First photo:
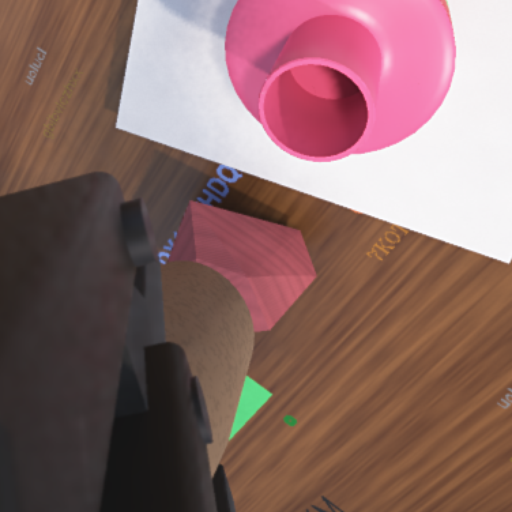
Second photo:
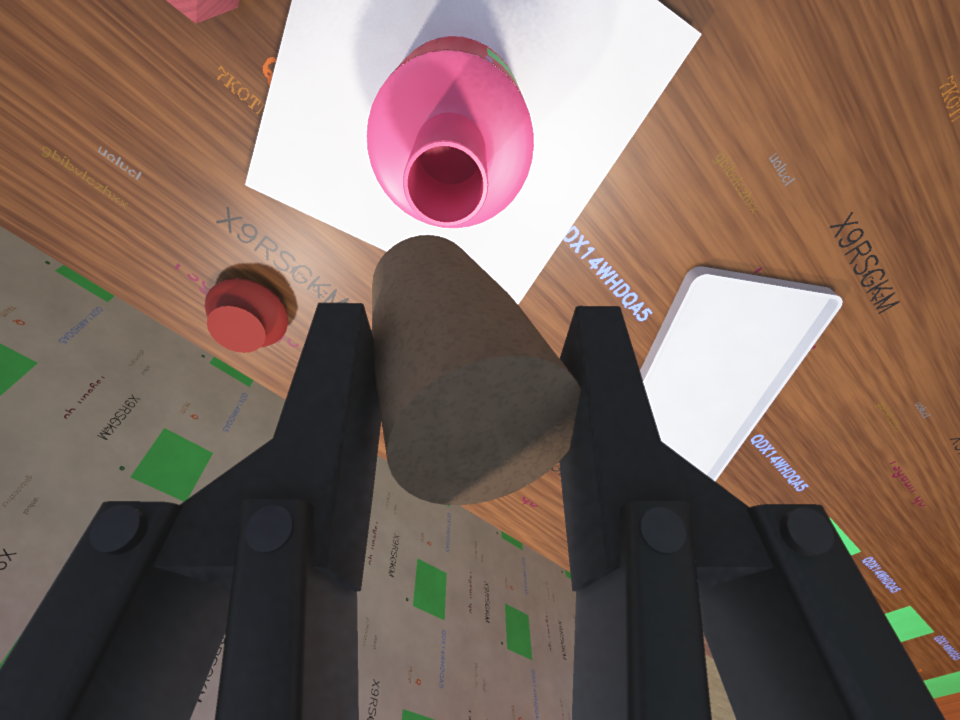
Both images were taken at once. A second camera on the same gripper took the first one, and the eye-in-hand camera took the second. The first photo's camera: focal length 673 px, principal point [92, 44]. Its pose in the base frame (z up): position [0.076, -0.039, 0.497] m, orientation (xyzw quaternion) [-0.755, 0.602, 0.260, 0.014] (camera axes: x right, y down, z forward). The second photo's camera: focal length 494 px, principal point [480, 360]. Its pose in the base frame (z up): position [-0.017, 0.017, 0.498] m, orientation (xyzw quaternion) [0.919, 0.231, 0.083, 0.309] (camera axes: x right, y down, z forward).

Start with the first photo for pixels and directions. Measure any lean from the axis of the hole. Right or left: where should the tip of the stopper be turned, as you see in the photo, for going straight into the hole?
left
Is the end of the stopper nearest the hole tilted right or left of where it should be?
right
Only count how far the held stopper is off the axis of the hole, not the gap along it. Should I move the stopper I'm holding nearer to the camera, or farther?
I should move it nearer.
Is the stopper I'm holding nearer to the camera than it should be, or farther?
It's farther than it should be.
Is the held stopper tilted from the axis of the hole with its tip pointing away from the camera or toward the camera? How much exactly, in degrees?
away, 14°
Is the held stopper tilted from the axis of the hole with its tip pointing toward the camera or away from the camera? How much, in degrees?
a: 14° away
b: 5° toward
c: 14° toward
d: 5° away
a
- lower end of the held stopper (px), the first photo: [191, 324]
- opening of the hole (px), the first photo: [314, 111]
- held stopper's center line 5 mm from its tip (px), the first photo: [180, 336]
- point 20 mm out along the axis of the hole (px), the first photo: [303, 143]
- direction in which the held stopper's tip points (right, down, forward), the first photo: [0.46, -0.02, 0.89]
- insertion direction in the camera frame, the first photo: [0.41, -0.29, 0.86]
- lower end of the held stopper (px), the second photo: [424, 283]
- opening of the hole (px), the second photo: [445, 185]
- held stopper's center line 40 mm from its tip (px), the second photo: [483, 422]
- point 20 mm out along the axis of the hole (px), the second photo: [442, 206]
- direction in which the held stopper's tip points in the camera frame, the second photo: [-0.29, -0.59, 0.75]
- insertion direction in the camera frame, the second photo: [-0.01, -0.61, 0.79]
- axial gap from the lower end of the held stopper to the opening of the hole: 86.1 mm
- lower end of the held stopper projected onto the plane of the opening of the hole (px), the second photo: [444, 159]
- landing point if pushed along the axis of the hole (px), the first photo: [281, 116]
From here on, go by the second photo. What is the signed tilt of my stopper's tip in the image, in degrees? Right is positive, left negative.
-16°
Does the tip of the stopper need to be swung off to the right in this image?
Yes.
